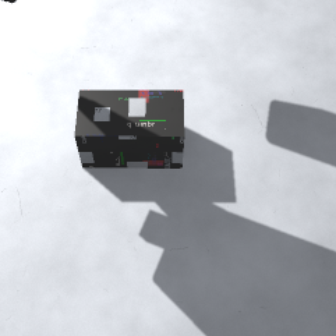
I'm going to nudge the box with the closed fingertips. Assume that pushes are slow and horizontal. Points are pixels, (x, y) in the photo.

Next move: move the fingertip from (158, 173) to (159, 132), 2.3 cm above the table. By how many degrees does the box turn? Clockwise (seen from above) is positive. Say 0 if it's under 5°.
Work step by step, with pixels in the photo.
In the photo, it goes mostly up.
The center of mass is at (131, 129).
The push's line passes right of the center of mass.
Pushing up, right of the center of mass, turns it counterclockwise.
Answer: -28
